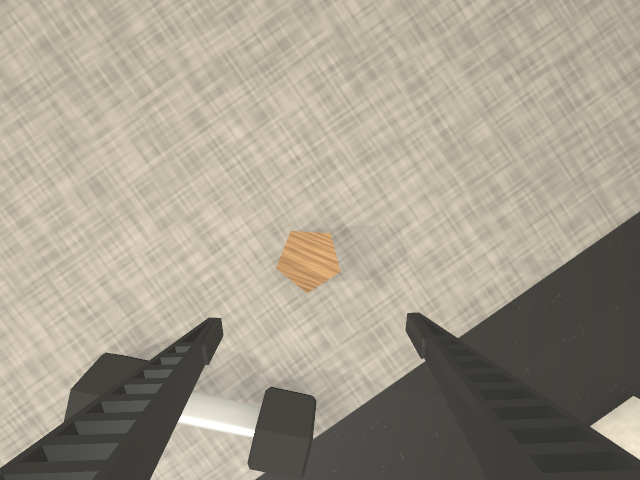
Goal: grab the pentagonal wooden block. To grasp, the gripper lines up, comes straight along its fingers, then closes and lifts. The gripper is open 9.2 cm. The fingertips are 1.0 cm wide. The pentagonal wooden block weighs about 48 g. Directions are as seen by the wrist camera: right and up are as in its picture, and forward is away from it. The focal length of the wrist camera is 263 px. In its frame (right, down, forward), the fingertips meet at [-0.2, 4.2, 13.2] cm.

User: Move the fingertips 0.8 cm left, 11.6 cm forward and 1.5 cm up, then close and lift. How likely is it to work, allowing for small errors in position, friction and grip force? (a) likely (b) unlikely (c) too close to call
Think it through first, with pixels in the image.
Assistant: Open fingertips: [260, 269] and [358, 267]
Their height above the table: 1.4 cm
Way in: clear.
The fingers overlap it by 2.9 cm from their tips.
Width at the pads: 5.3 cm
Once gripped, the pads press on it about 20° from head-on.
Weight: about 48 g
Center of mass: [309, 257]
The pads can hold that.
Answer: a

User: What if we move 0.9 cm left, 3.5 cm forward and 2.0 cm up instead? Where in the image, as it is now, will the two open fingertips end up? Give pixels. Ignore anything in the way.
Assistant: [228, 276] and [373, 273]

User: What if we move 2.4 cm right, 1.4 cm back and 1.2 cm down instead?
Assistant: [264, 363] and [468, 357]

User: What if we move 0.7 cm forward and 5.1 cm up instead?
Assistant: [227, 224] and [401, 221]

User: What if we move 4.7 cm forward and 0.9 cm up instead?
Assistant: [248, 290] and [383, 287]
